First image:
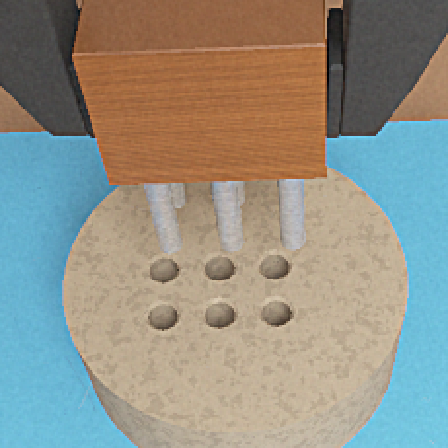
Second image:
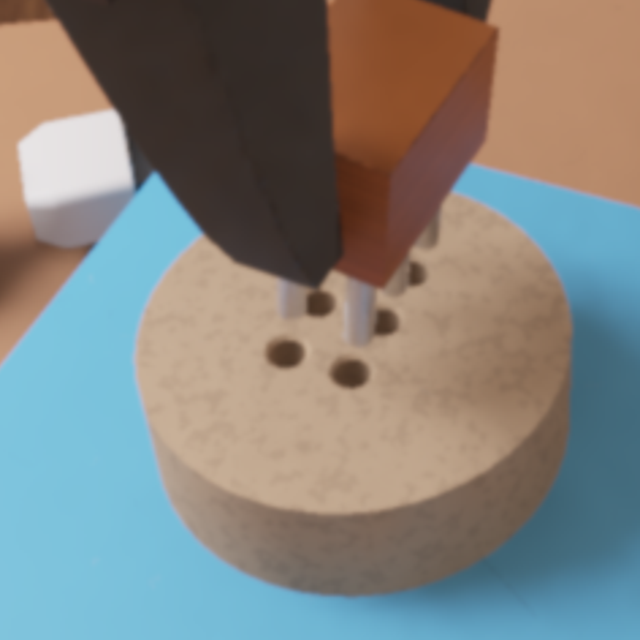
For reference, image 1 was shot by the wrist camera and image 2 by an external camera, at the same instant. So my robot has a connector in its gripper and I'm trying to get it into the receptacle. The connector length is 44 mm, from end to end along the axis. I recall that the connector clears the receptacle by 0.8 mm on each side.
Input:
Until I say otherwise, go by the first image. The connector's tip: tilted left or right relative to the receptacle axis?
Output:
right
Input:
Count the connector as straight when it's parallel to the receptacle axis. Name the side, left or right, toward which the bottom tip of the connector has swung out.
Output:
right
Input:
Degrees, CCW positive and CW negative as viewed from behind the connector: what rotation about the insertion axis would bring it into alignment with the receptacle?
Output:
2°
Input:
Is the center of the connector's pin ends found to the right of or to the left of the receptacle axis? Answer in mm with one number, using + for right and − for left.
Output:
+4.3
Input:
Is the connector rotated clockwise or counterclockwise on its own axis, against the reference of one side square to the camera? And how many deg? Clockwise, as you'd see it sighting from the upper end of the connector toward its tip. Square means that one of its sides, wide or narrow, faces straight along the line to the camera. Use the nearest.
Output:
clockwise, 8°
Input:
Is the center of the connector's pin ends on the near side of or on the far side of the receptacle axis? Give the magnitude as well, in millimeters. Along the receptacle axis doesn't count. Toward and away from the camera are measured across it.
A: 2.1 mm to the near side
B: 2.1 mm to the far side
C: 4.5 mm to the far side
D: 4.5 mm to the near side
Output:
C
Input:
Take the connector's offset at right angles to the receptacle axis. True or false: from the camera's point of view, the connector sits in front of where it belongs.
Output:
False
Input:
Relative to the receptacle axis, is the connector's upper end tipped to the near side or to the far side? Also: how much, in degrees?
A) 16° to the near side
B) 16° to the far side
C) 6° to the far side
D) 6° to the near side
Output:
C
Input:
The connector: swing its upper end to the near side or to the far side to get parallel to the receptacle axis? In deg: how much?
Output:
near side, 6°
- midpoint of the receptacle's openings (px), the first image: (219, 289)
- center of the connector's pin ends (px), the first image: (233, 220)
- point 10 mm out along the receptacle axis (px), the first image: (215, 258)
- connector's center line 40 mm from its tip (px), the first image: (205, 21)
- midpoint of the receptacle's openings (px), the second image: (350, 310)
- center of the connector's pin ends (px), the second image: (360, 273)
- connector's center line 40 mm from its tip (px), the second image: (369, 87)
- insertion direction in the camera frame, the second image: [-0.01, 0.74, 0.67]
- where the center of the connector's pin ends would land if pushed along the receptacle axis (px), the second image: (366, 334)
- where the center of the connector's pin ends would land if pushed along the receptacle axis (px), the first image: (237, 269)
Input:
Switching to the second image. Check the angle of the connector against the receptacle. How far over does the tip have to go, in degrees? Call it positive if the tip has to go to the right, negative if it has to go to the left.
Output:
+6°
